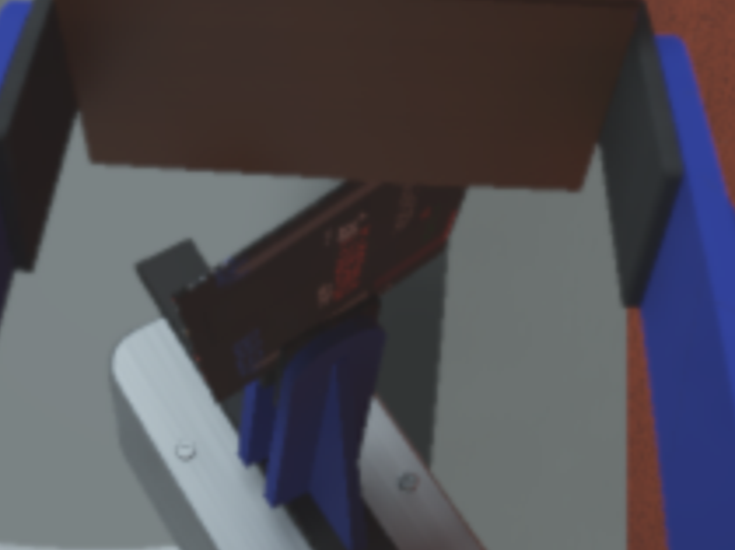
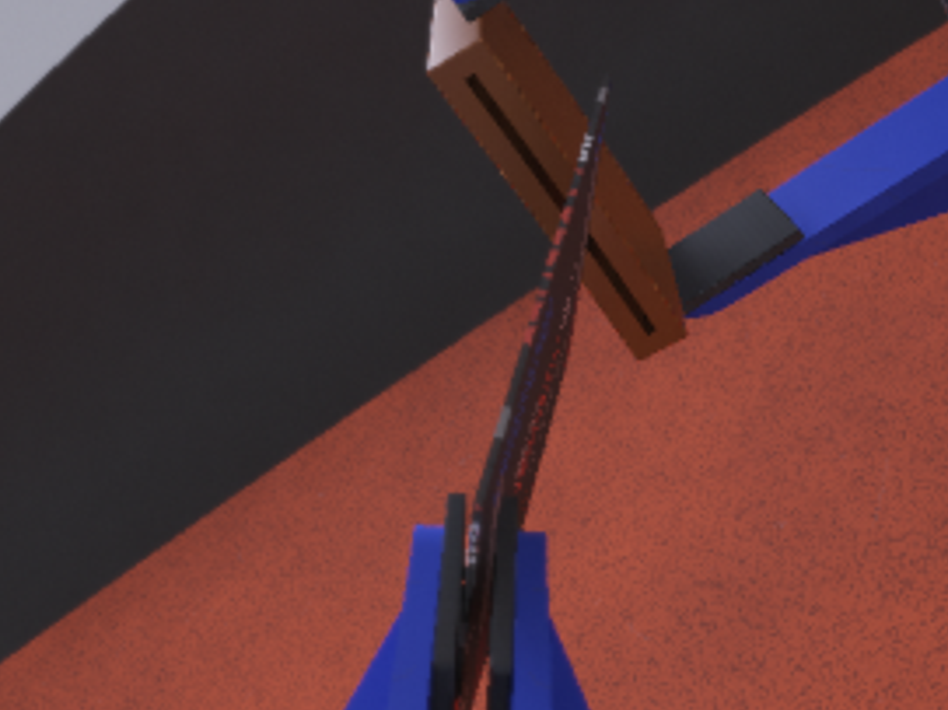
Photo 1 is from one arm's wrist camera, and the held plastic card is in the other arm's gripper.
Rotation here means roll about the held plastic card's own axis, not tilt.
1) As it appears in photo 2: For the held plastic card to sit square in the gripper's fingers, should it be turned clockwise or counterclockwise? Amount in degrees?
counterclockwise, 2.4°
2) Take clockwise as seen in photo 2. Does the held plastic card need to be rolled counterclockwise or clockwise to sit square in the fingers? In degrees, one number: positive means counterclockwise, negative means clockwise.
2.4
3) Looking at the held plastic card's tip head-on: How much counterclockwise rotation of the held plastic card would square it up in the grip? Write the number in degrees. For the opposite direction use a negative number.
-2.4
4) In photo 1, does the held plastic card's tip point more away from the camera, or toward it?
toward
